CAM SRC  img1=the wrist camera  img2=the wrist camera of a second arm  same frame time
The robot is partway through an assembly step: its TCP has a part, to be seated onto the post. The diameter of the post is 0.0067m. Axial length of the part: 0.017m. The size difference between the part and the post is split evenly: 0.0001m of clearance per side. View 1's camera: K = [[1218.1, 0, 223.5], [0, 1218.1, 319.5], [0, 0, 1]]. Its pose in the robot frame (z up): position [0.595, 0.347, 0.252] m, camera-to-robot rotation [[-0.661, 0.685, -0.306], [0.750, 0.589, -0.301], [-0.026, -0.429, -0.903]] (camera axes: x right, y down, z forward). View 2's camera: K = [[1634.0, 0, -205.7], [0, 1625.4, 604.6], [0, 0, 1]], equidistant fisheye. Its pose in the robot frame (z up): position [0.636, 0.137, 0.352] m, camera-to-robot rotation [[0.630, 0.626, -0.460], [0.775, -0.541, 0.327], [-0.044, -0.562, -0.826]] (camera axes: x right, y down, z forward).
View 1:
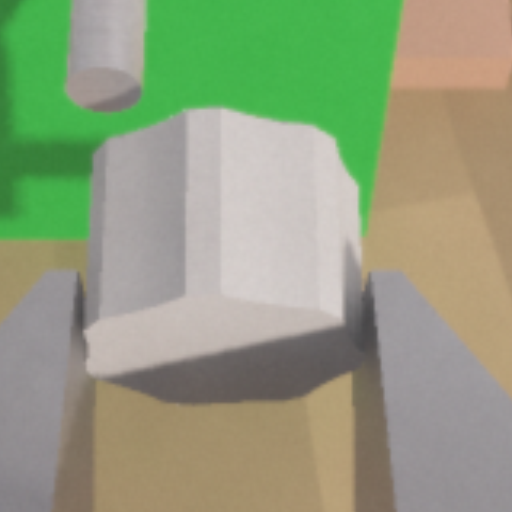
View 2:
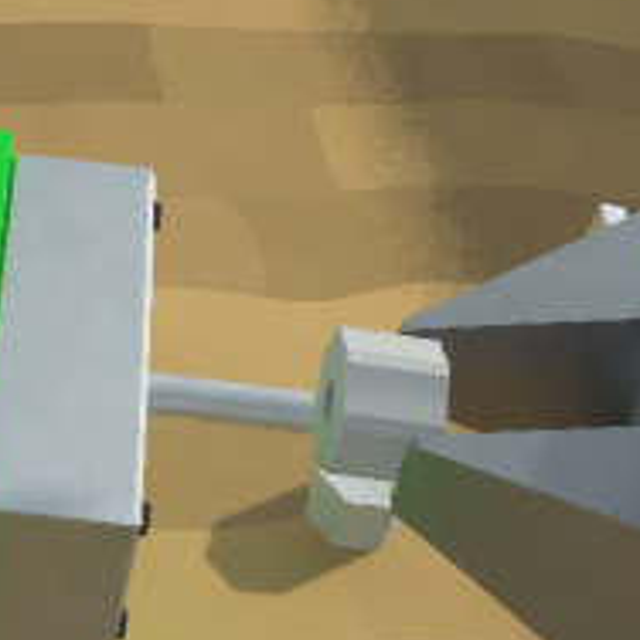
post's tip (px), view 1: [104, 90]
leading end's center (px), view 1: [221, 182]
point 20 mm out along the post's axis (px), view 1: [92, 295]
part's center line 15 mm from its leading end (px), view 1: [221, 333]
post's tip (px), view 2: [310, 413]
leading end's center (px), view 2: [328, 400]
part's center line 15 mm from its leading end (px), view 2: [416, 413]
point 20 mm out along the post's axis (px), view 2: [433, 429]
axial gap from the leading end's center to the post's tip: 5 mm
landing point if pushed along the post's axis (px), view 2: [299, 396]
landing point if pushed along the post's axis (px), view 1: [221, 137]
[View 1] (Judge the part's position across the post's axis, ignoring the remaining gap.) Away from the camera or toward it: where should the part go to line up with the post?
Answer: Toward it
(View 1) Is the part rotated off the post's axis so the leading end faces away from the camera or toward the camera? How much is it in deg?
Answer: toward, 1 degree
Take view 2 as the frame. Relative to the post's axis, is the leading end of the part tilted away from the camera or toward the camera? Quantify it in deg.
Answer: toward, 1 degree
